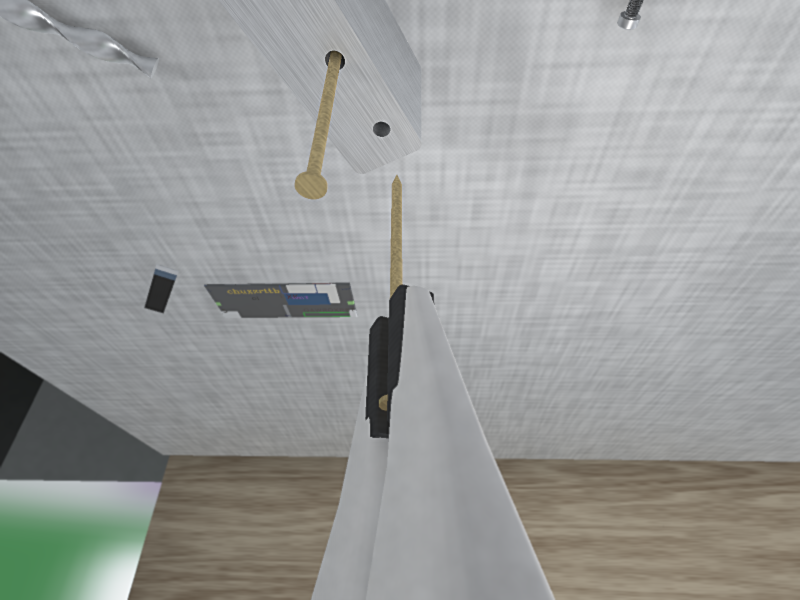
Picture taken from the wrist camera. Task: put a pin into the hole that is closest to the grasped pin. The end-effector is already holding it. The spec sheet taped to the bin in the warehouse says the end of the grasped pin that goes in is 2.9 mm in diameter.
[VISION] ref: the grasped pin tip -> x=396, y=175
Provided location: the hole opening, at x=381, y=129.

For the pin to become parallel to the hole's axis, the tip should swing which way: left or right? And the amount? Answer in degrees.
Right, 1°
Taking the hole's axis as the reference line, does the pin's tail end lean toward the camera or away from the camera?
Toward
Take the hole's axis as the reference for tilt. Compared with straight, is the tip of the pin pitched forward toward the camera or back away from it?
The tip is pitched back away from the camera.
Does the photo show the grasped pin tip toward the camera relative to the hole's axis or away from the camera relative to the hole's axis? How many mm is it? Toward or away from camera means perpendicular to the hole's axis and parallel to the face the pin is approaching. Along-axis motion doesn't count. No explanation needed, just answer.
Away, 7.0 mm
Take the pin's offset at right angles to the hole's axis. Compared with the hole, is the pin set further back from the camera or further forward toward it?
Further back
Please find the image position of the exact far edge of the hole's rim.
x=381, y=136
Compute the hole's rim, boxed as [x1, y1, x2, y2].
[372, 121, 390, 136]
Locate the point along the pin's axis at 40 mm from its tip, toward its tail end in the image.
x=396, y=281
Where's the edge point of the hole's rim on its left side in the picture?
x=372, y=128
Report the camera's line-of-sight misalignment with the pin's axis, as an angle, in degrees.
38°
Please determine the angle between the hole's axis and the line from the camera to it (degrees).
36°
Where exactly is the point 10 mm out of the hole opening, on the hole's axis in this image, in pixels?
x=379, y=151
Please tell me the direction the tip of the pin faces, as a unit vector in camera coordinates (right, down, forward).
[0.00, -0.79, 0.61]
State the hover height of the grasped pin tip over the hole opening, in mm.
11.1 mm
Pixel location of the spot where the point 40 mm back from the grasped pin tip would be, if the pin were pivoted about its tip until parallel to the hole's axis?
x=392, y=286
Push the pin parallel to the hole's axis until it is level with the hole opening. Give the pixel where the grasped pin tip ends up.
x=397, y=150
